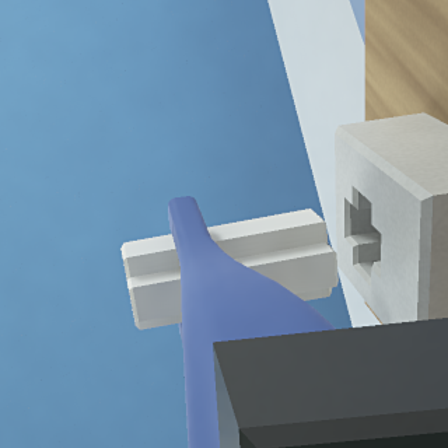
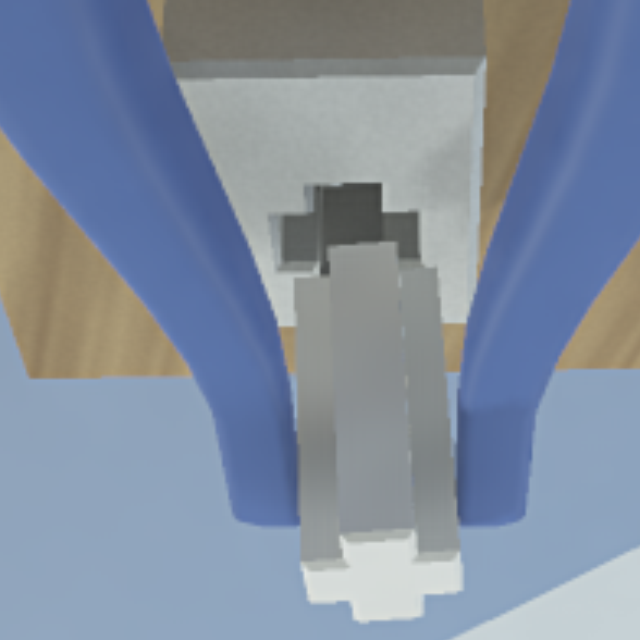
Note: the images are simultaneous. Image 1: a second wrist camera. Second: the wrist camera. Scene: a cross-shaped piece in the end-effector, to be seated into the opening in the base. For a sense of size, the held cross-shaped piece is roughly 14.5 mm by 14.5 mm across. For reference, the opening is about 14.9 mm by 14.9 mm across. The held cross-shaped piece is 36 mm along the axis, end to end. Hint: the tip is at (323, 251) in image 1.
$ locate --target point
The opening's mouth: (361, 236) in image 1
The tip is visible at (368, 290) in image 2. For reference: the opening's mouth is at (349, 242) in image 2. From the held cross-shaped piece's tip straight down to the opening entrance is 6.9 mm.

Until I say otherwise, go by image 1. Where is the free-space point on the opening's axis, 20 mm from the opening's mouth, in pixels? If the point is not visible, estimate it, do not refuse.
(249, 251)
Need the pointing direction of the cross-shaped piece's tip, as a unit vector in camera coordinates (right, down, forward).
[0.98, -0.18, -0.05]
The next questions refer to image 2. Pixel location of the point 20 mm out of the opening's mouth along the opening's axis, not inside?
(349, 395)
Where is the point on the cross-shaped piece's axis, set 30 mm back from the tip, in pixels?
(380, 531)
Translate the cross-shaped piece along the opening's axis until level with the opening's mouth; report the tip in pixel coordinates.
(367, 240)
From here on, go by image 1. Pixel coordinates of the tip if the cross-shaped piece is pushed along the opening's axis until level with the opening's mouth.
(362, 246)
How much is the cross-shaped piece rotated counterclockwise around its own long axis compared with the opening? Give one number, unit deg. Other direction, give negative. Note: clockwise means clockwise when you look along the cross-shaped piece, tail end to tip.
3
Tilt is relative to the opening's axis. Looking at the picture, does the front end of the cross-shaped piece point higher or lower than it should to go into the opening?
higher
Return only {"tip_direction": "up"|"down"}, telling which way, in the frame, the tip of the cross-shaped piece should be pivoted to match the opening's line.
{"tip_direction": "down"}
